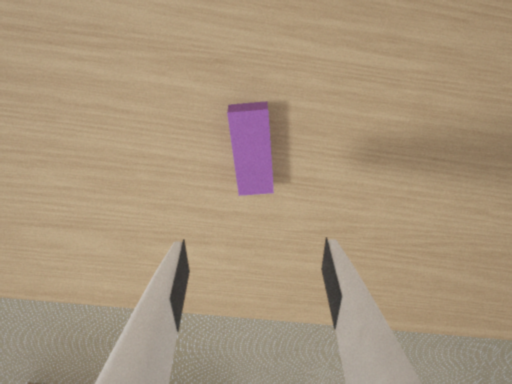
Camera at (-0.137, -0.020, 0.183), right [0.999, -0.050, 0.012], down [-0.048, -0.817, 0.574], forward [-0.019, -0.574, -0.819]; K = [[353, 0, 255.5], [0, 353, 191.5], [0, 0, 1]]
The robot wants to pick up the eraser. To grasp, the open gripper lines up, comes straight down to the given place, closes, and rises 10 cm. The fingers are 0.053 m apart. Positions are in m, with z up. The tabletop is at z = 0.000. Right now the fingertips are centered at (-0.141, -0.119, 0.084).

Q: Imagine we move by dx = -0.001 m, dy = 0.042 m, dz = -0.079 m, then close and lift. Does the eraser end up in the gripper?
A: No.
